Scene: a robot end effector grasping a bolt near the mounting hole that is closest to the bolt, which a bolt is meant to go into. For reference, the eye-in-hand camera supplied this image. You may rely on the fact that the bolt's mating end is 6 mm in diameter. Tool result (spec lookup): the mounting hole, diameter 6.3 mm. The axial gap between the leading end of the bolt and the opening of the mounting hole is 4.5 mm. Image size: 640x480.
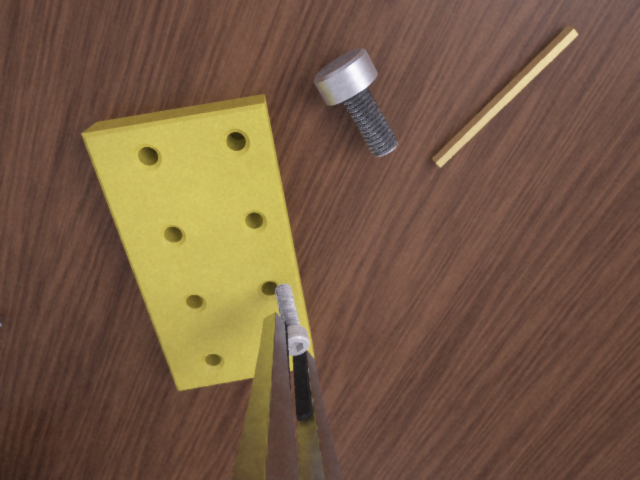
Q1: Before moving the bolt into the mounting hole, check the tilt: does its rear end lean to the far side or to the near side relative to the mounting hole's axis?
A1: far side
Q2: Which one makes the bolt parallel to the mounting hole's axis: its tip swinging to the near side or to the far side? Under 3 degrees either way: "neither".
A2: far side
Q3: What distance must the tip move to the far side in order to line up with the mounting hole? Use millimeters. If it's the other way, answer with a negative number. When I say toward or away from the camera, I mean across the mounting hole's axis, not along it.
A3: 3
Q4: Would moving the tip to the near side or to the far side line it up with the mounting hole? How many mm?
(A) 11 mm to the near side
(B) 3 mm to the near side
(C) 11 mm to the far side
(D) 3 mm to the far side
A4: D
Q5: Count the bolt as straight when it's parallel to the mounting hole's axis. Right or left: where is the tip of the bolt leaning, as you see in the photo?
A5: left
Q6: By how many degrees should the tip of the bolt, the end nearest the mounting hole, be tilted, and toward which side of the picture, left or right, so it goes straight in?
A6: 7° to the right
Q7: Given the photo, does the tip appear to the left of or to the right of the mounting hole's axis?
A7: right
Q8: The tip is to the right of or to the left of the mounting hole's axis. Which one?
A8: right
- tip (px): (282, 289)
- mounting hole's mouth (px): (269, 290)
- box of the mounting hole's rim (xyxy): [261, 283, 278, 297]
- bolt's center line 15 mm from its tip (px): (289, 319)
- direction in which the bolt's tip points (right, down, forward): [-0.21, -0.61, 0.76]
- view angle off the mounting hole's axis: 33 degrees
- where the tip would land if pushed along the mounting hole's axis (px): (282, 282)
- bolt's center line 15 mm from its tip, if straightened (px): (284, 313)
